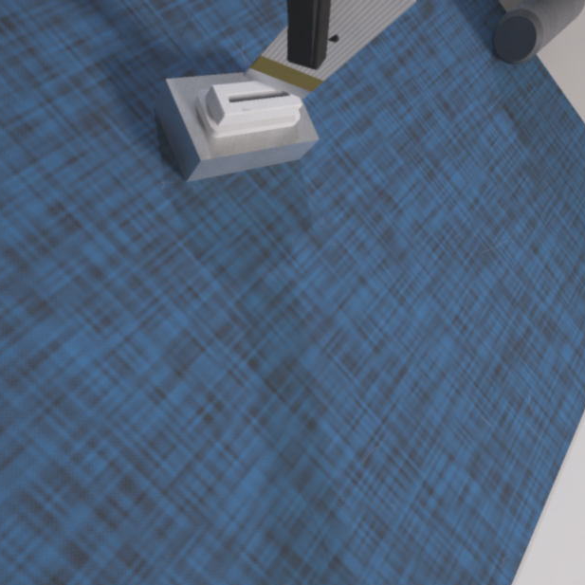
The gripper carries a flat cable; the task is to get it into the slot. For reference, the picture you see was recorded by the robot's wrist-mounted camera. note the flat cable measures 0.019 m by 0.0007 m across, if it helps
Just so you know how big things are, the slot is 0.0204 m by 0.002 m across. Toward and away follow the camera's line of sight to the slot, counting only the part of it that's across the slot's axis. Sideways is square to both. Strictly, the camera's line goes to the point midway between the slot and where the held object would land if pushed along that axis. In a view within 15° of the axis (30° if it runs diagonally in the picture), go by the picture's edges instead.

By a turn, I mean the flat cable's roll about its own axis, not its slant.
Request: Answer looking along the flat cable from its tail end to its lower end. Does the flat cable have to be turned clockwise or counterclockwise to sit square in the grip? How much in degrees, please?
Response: Clockwise, 32°

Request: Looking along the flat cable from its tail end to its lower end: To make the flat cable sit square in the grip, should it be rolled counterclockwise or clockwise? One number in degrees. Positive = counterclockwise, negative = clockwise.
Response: -32

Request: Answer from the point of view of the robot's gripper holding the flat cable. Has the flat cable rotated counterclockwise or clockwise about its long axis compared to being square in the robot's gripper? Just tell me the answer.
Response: Counterclockwise
